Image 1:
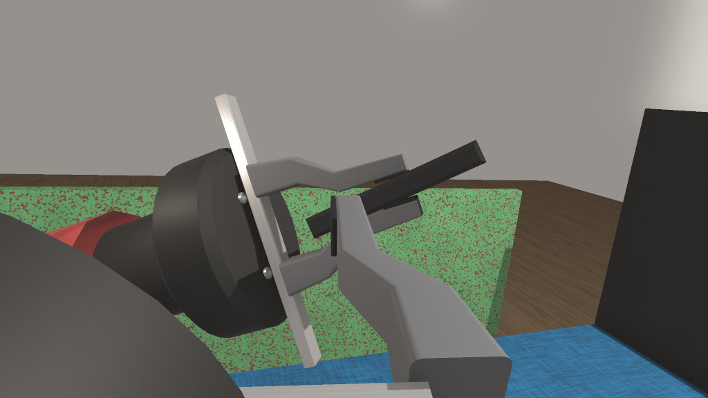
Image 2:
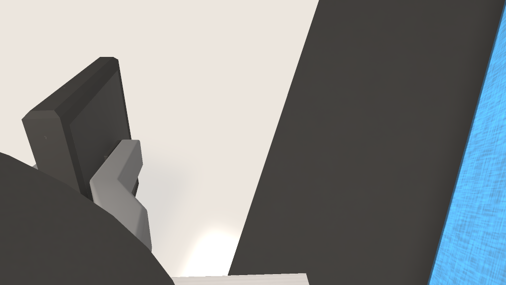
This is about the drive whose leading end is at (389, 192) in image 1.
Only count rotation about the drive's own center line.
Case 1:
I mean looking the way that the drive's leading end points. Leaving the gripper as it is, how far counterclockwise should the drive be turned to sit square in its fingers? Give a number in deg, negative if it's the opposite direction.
+7
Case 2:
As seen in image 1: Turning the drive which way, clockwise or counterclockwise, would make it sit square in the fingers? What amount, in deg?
Clockwise, 7 degrees
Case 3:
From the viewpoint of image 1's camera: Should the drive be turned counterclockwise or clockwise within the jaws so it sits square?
Clockwise
